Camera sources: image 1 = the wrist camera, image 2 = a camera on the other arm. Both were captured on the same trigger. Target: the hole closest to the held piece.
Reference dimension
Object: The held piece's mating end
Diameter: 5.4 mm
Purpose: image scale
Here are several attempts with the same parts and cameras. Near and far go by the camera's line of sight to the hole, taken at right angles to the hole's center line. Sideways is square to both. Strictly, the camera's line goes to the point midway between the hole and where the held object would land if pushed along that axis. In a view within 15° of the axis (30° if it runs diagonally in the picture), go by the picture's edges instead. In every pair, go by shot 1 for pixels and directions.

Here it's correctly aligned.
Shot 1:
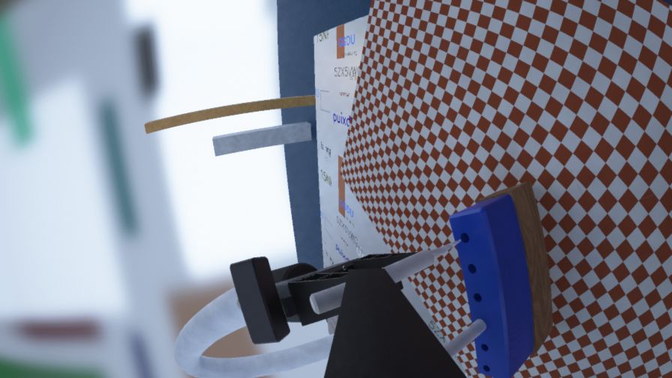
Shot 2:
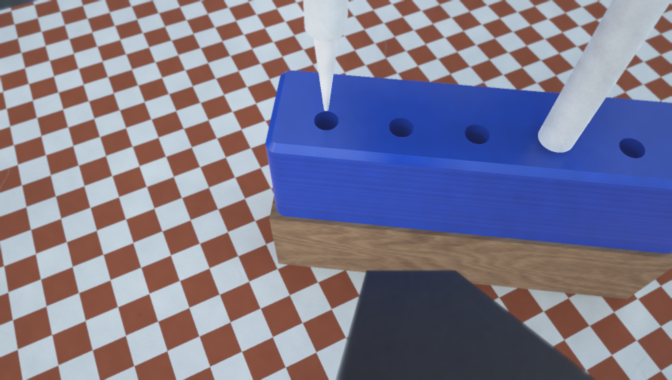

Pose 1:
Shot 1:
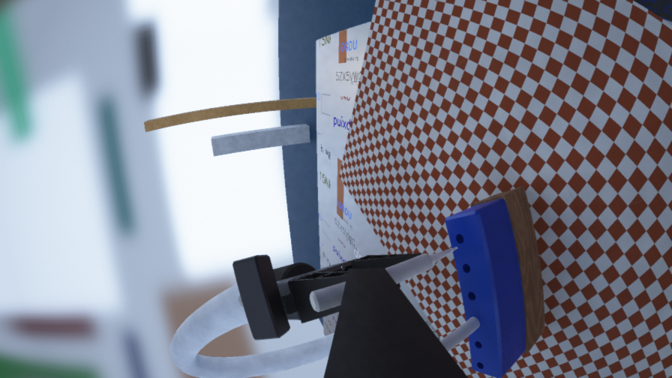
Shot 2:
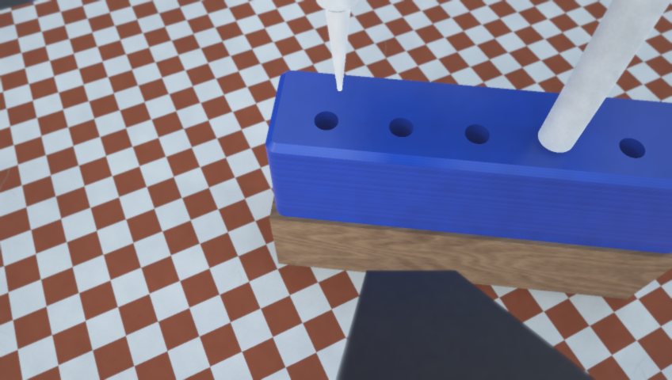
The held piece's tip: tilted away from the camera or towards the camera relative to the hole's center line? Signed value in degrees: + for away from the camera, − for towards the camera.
+3

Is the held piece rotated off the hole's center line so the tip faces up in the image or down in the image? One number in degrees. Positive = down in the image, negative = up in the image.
+2
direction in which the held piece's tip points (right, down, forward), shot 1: [0.90, -0.13, 0.42]
